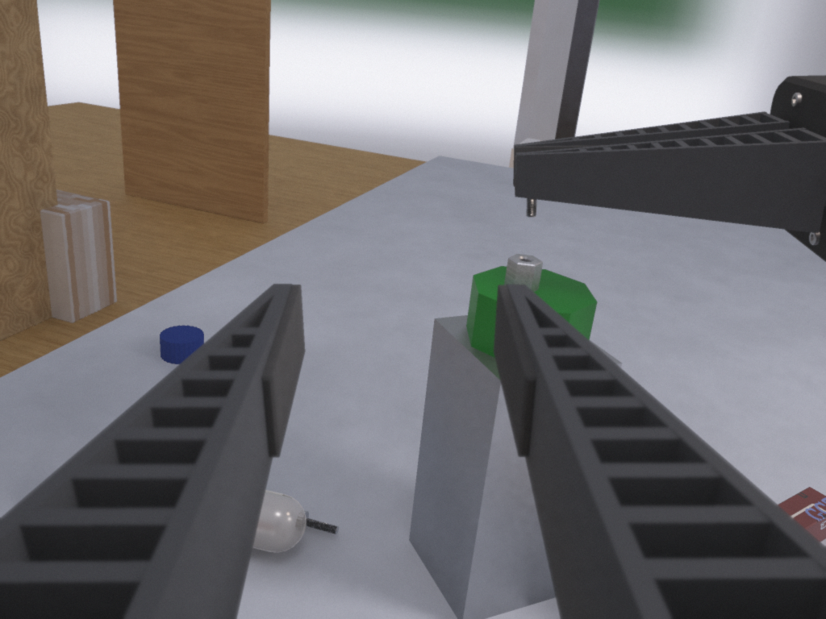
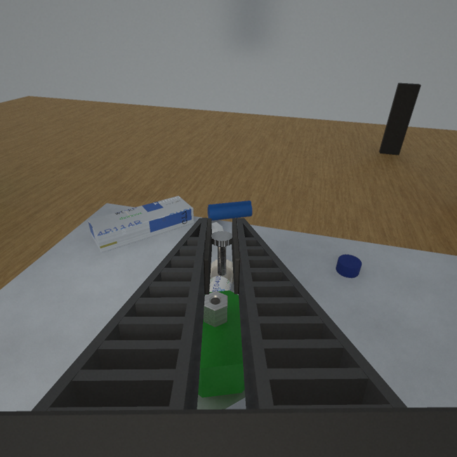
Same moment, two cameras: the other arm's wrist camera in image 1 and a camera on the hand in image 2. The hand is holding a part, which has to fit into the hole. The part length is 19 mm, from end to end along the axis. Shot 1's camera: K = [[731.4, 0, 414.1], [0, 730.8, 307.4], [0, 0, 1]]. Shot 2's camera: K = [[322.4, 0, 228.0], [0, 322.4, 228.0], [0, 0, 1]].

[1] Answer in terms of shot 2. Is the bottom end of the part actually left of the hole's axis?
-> no
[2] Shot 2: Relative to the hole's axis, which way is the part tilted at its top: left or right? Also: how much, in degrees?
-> 0°
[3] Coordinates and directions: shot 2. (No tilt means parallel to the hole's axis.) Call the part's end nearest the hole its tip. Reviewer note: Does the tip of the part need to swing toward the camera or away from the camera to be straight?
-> The tip needs to swing 7° away from the camera.
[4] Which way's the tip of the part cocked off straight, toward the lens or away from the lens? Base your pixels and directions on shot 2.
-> Toward
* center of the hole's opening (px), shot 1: [525, 259]
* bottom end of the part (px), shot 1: [531, 215]
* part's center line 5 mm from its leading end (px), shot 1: [531, 202]
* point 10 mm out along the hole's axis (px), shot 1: [529, 233]
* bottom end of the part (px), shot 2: [221, 273]
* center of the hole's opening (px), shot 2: [215, 299]
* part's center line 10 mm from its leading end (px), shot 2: [221, 254]
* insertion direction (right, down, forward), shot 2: [-0.02, 0.84, 0.54]
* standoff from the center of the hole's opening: 16 mm
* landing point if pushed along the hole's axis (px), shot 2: [221, 299]
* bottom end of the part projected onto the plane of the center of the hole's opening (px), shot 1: [524, 256]
